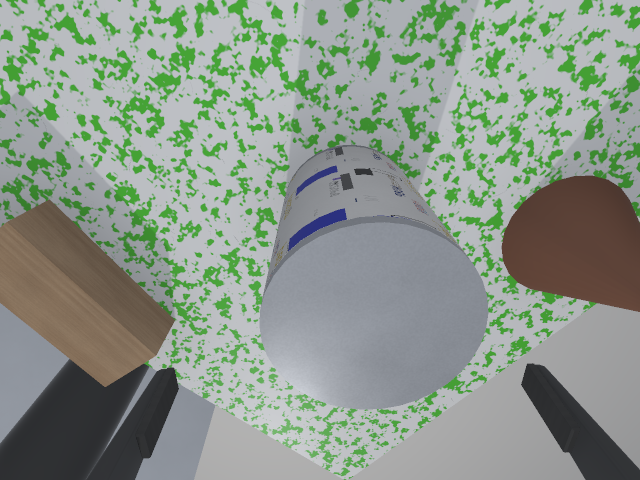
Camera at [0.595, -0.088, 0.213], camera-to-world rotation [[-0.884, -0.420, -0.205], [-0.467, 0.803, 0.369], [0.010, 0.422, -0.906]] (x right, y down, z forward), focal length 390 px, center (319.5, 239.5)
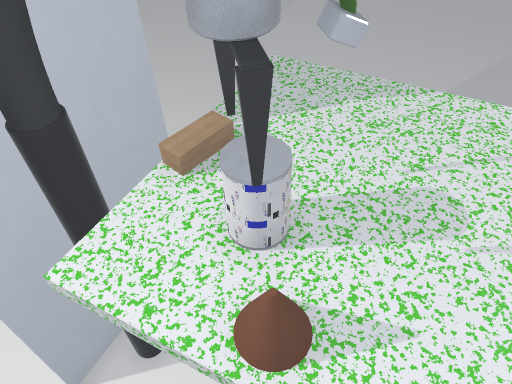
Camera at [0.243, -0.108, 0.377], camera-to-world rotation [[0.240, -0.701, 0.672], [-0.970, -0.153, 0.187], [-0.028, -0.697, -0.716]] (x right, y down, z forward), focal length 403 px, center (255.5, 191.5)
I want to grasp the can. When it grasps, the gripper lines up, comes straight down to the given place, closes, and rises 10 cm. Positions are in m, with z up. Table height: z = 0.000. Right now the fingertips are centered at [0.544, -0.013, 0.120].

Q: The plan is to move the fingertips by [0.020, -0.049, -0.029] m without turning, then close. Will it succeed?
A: No.

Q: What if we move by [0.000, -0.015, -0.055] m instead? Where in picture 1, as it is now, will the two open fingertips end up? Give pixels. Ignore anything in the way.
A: [229, 259] and [484, 256]

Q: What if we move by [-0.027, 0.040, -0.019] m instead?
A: [222, 433] and [487, 429]

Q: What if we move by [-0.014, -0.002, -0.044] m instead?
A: [243, 307] and [501, 305]
